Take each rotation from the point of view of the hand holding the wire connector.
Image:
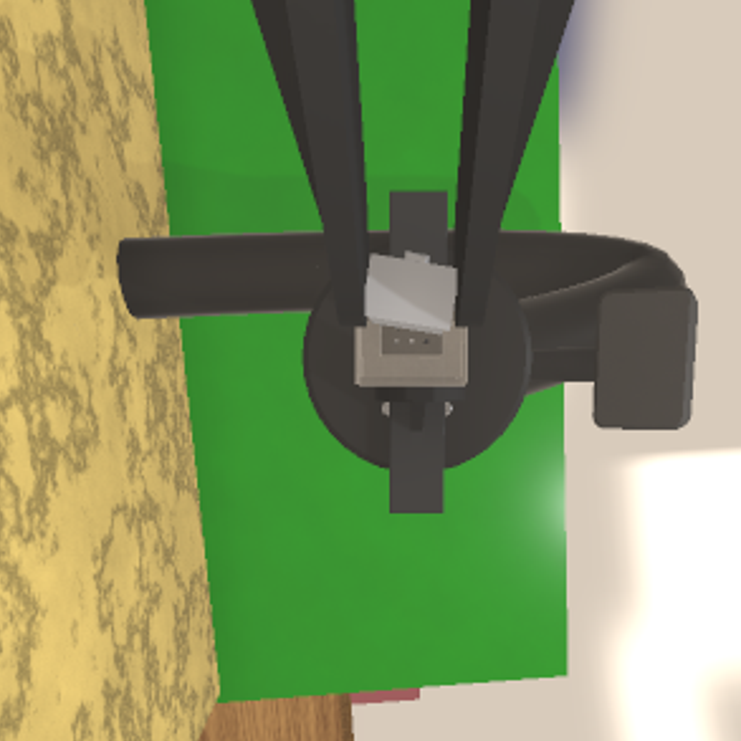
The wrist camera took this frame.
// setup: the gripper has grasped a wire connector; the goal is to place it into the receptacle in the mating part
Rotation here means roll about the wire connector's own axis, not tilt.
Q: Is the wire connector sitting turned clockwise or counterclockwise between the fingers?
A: Clockwise
